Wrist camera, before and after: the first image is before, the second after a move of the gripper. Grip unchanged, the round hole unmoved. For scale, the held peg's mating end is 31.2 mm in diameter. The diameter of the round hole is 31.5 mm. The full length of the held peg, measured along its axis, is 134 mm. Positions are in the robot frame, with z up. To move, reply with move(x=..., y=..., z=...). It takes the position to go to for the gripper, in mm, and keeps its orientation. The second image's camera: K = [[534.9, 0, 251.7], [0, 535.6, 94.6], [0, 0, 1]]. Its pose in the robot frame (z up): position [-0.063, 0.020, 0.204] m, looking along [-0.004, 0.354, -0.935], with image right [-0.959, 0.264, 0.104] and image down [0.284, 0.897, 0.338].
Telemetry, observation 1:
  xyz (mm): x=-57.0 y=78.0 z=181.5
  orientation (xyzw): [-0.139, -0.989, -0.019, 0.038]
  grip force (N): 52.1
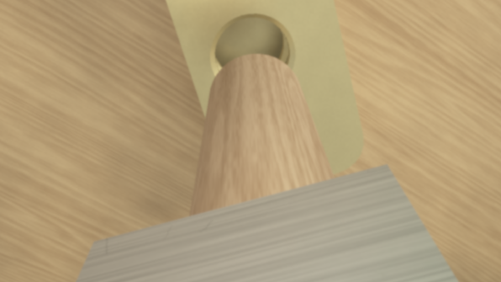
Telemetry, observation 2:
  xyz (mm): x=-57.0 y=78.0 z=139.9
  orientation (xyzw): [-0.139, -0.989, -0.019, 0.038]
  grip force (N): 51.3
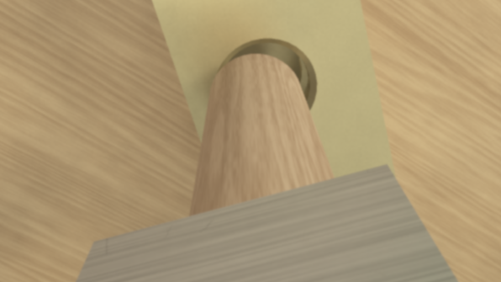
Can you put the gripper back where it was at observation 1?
move(x=-57.0, y=78.0, z=181.5)
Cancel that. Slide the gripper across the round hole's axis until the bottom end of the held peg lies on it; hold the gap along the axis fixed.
move(x=-61.2, y=76.8, z=139.9)
